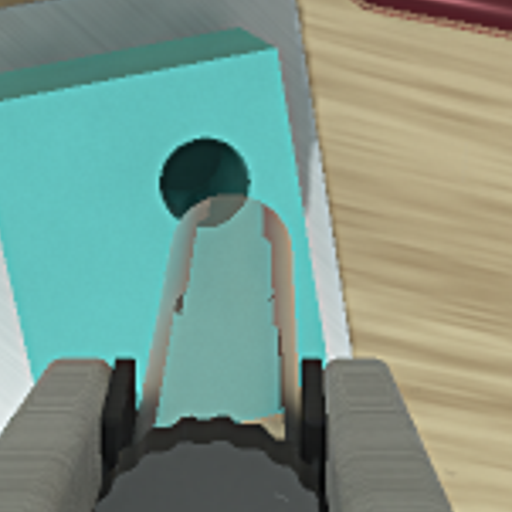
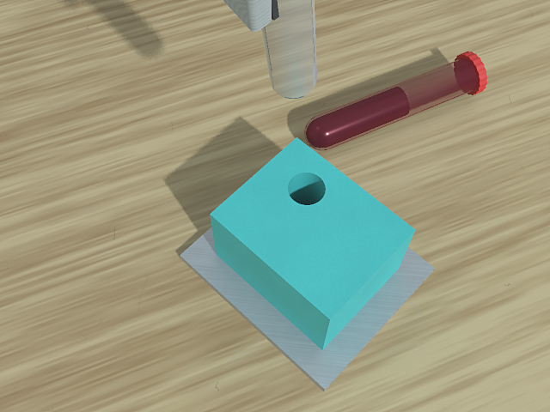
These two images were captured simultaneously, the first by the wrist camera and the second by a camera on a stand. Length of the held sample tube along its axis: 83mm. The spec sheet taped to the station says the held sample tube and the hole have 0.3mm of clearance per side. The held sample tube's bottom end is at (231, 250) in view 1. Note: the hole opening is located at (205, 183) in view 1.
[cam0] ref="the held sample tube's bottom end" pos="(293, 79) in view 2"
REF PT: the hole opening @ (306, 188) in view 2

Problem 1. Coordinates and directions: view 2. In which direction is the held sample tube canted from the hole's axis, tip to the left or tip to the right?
Right
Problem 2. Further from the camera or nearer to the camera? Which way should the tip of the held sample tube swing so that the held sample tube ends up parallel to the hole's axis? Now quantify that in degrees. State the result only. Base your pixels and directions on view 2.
10 degrees nearer
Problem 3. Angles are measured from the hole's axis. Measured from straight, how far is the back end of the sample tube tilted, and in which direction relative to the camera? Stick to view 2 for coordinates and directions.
10°, toward the camera
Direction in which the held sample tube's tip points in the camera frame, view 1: [0.00, -0.36, 0.93]
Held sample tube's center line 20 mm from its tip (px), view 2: (290, 49)
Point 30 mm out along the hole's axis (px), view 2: (310, 153)
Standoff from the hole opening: 78.0 mm
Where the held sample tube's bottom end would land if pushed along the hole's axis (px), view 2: (287, 187)
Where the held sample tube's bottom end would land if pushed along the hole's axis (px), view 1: (169, 155)
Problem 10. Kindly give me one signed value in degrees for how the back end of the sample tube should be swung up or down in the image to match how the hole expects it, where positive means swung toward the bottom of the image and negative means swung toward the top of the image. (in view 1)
-5°
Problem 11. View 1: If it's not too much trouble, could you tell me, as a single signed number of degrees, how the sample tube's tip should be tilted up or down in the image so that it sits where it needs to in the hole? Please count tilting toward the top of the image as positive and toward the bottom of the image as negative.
-5°
